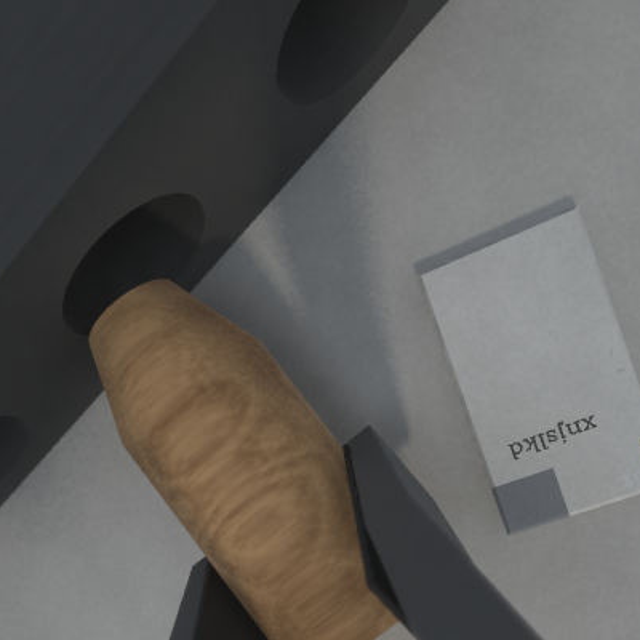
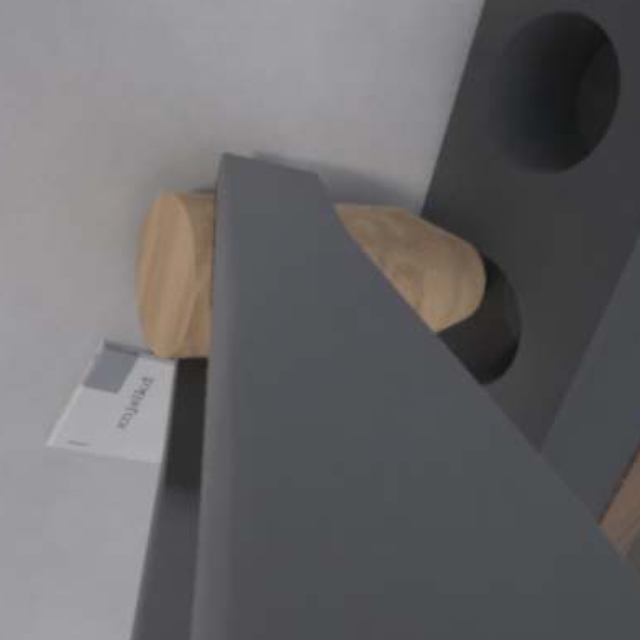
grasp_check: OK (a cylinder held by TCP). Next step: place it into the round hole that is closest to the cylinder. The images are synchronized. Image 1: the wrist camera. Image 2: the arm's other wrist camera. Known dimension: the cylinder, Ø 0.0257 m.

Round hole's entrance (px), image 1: [136, 268]
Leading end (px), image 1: [132, 315]
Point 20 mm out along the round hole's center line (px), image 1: [227, 368]
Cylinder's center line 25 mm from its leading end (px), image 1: [231, 446]
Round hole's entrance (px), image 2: [467, 317]
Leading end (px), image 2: [453, 279]
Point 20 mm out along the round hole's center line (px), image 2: [380, 328]
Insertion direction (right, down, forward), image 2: [0.91, -0.07, 0.40]
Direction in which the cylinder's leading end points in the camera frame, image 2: [0.90, 0.02, 0.43]
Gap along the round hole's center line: 2 mm
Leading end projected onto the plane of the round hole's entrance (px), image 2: [462, 278]
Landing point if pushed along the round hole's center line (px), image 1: [122, 304]
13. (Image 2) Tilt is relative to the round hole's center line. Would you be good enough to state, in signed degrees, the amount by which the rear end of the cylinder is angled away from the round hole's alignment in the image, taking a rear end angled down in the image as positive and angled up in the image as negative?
-5.0°
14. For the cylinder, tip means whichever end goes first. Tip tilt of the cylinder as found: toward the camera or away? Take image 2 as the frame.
As found, the tip is tilted 2.1° away from the camera.
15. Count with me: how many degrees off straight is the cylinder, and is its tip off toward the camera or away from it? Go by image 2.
2.1 degrees, away from the camera.
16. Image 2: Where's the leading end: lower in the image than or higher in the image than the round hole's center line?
Higher
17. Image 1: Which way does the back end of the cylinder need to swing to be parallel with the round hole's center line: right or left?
Right
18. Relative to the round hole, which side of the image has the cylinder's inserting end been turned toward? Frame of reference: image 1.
Right
